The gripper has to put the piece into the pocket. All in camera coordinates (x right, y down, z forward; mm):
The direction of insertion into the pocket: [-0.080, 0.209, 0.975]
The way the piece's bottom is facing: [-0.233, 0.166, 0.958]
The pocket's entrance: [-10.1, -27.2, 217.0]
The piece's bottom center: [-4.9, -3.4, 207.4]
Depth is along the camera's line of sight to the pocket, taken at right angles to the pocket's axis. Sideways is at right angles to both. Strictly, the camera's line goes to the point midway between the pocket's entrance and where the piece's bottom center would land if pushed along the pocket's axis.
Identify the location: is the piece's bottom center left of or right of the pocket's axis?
Right
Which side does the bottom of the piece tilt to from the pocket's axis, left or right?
Left
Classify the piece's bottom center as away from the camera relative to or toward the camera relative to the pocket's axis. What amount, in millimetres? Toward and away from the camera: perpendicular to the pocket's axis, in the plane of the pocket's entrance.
24 mm toward
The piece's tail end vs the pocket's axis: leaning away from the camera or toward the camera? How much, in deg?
1° toward
